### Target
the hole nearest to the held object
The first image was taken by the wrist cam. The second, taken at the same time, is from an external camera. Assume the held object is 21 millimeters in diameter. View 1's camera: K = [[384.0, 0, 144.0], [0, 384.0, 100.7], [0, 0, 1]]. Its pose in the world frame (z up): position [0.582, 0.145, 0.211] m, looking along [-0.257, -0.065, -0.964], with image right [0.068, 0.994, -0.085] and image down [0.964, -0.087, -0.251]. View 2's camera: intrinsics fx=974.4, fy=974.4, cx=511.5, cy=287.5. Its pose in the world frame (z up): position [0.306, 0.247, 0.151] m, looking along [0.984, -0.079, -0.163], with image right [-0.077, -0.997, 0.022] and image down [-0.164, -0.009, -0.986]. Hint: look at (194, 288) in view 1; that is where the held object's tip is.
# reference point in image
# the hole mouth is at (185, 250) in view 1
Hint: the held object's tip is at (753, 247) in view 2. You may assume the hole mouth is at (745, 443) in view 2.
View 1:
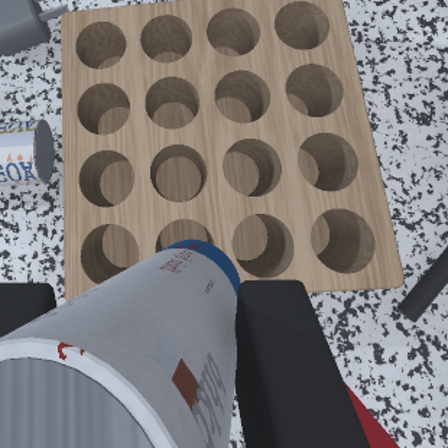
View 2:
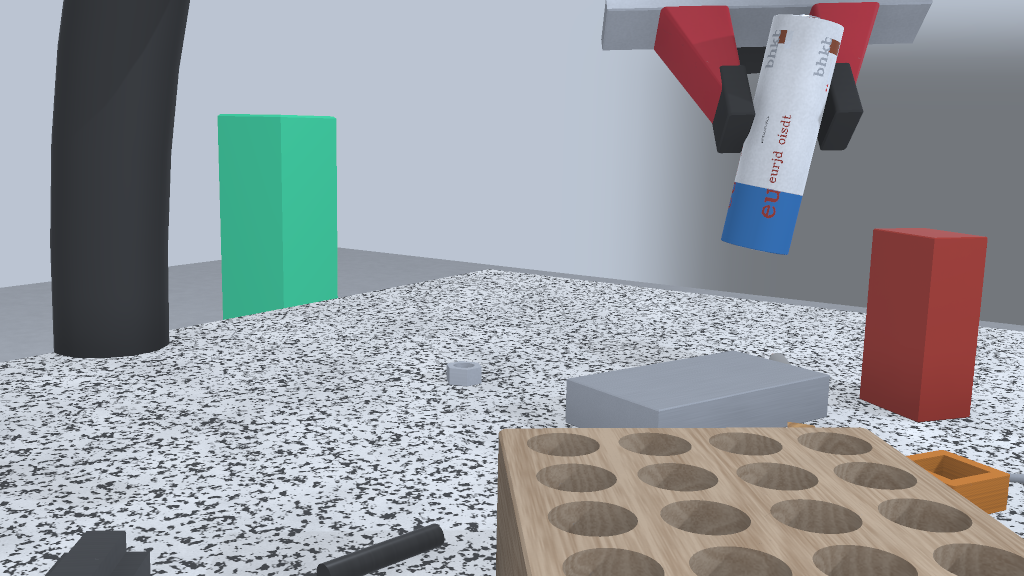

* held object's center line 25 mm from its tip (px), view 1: (174, 319)
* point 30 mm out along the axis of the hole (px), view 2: (751, 352)
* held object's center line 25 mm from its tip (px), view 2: (773, 168)
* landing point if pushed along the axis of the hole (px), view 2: (741, 442)
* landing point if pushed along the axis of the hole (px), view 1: (187, 252)
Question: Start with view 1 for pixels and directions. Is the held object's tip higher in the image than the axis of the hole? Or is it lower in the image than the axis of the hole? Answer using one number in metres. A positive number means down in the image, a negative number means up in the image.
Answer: 0.001
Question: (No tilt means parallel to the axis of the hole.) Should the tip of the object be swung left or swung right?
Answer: It should be swung left.
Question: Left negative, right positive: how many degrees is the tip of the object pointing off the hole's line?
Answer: 10°
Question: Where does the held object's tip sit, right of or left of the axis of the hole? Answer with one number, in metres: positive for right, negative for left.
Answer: 0.001
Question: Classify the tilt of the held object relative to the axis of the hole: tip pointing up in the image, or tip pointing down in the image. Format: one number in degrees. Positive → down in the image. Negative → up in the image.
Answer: 0
